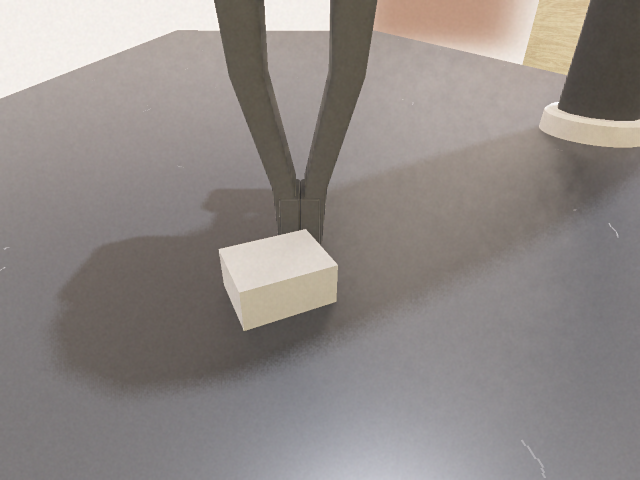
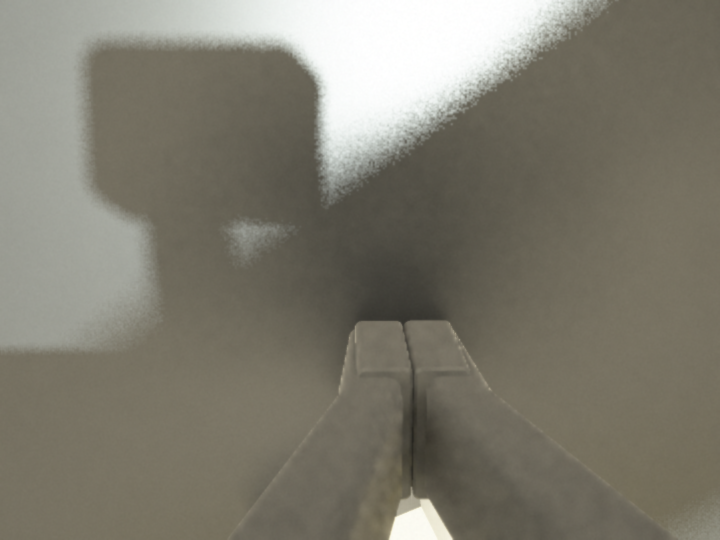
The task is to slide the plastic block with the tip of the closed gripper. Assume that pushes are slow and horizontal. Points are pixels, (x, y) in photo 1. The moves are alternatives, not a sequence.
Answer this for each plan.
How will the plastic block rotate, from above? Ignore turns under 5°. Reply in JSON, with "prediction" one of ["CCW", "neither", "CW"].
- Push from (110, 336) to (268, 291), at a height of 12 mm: {"prediction": "CCW"}
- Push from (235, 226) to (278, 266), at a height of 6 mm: {"prediction": "CW"}
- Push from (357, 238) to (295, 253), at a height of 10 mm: {"prediction": "CCW"}
